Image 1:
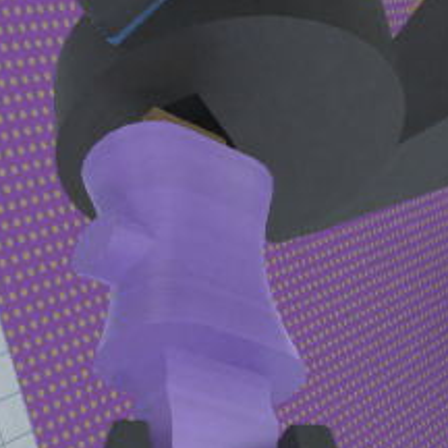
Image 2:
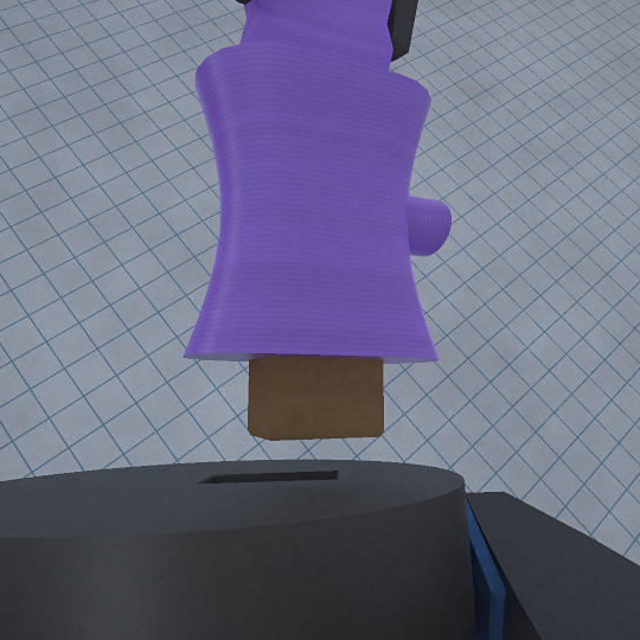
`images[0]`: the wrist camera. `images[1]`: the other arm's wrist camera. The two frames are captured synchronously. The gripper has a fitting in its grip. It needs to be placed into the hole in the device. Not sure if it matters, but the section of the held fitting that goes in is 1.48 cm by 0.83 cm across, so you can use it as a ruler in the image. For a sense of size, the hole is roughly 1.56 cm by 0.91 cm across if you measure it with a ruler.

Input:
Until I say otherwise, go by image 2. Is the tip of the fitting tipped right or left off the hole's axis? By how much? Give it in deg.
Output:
left, 2°
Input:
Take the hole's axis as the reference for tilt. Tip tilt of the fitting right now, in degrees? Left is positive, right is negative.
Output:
+2°
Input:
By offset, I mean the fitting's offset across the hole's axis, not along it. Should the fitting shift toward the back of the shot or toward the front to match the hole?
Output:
Toward the front
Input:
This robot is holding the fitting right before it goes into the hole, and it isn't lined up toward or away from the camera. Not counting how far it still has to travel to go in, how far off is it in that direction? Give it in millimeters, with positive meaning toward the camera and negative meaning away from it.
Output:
-0.7 mm
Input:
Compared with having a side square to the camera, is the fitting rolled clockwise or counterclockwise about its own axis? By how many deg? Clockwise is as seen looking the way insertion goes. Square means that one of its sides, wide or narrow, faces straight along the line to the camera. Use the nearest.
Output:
counterclockwise, 23°
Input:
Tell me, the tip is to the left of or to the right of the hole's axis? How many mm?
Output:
right, 5.3 mm
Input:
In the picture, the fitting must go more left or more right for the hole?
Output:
More left
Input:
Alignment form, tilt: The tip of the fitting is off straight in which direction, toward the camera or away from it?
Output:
The tip is off straight by 3° away from the camera.
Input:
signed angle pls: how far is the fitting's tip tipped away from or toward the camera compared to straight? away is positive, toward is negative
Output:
+3°
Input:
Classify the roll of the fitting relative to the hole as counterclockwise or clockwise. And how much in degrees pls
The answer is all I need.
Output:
counterclockwise, 25°
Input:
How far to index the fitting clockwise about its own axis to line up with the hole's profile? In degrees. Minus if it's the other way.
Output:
25
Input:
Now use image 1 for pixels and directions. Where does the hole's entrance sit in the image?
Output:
(191, 132)
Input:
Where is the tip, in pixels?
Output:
(173, 138)
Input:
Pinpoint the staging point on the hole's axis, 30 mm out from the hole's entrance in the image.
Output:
(205, 282)
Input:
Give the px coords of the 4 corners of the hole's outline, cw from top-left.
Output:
(145, 116), (196, 93), (235, 147), (186, 167)
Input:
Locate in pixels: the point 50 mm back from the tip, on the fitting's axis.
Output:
(204, 404)
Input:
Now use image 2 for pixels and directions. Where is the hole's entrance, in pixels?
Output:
(271, 476)
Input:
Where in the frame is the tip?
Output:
(314, 436)
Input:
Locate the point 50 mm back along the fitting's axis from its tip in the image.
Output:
(317, 62)
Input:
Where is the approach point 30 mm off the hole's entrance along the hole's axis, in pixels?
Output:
(268, 237)
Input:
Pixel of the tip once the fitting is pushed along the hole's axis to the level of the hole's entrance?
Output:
(316, 474)
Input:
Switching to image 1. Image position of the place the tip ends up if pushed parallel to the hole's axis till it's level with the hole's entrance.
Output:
(171, 116)
